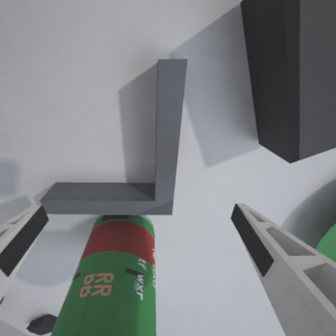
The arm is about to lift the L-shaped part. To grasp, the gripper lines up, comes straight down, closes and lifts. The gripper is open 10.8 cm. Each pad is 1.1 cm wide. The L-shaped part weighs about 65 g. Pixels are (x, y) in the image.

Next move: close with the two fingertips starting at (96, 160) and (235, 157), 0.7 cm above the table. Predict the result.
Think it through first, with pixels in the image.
Way in: clear.
The fingers overlap it by 2.1 cm from their tips.
Width at the pads: 1.3 cm
Once gripped, the pads press on it head-on.
Weight: about 65 g
Center of mass: (133, 174), 2.6 cm horizontally from the middle of where it's gripped
The pads can hold that.
Answer: It's held firmly, and lifts cleanly.
